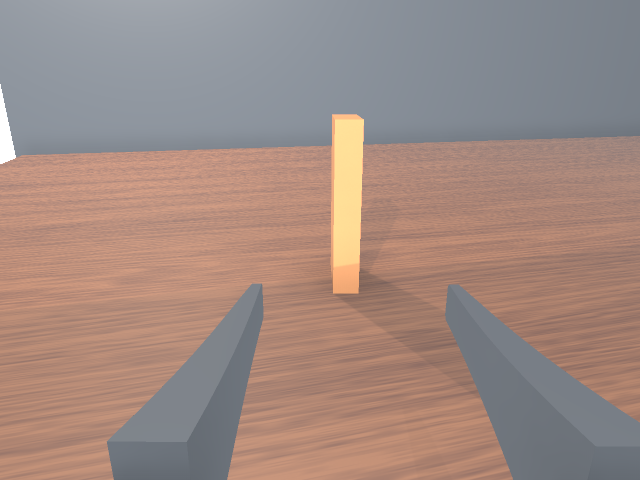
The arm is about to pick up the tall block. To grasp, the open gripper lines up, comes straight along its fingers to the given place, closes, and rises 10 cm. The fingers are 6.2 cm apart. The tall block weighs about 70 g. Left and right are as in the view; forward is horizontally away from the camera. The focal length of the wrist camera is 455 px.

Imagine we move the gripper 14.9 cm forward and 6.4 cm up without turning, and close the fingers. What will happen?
The fingers miss it, and close on air.

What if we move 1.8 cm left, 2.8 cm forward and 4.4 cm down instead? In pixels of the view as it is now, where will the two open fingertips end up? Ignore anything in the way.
(232, 363) and (377, 364)

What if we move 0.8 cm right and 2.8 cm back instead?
(279, 344) and (501, 345)
